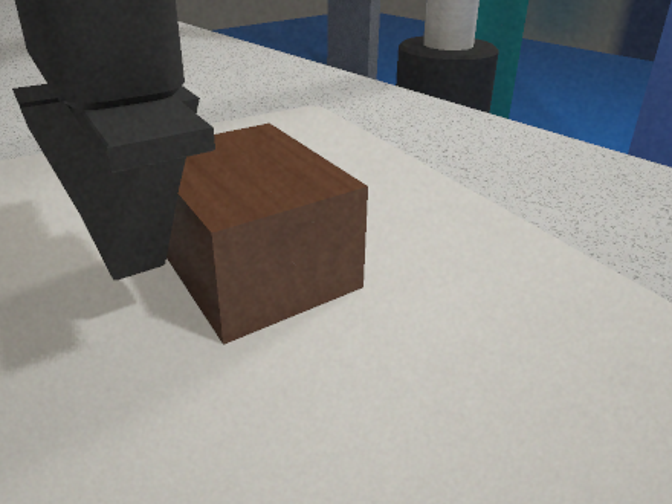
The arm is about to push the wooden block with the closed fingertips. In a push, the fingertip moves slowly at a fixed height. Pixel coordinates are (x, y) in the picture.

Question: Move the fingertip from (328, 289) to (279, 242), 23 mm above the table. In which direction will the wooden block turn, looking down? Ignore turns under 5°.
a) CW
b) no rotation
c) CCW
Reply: b
